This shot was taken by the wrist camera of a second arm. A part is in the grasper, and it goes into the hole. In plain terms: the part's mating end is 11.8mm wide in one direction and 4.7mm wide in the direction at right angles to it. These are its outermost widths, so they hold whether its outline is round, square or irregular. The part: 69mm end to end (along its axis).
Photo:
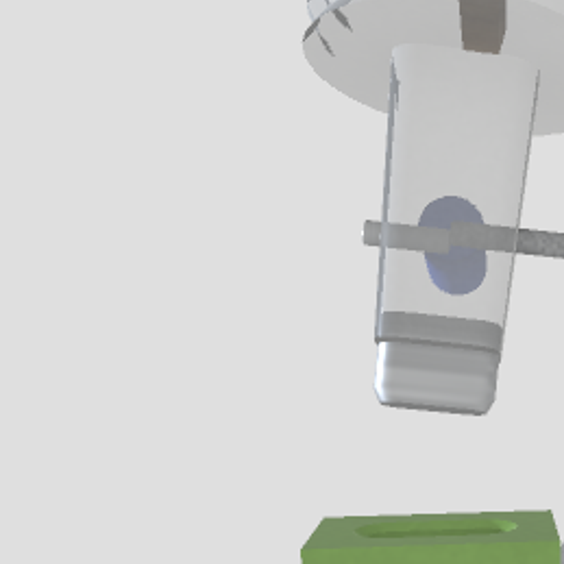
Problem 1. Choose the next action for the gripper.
Swing the part's rear end 7.8° left and 13.9° towards the camera, pivoting on its tip. Move the part 19.0 mm towards the camera. Then slide it straight in.
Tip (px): (433,408)
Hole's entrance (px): (435,528)
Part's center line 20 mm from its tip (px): (453,209)
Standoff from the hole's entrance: 8.0 mm
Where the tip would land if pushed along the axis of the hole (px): (436,489)
